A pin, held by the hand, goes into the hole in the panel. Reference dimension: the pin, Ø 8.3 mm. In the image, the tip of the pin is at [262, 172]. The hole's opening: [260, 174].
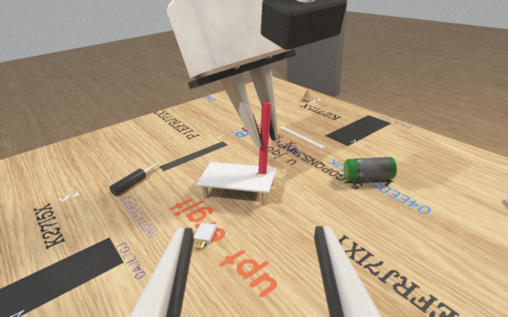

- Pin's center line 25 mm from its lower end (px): [263, 148]
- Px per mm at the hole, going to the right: 1.0
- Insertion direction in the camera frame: [0.05, 0.85, 0.53]
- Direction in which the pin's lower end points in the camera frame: [-0.05, 0.94, 0.35]
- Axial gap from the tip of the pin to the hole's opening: 1.0 mm
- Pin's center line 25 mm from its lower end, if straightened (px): [261, 150]
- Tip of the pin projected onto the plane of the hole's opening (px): [262, 173]
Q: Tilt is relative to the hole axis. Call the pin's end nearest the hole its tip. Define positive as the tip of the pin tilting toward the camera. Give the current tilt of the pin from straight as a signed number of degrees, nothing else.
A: 11.7
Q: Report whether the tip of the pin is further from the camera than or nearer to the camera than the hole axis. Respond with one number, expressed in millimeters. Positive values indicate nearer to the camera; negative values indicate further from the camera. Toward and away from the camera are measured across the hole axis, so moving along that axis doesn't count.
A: -1.3
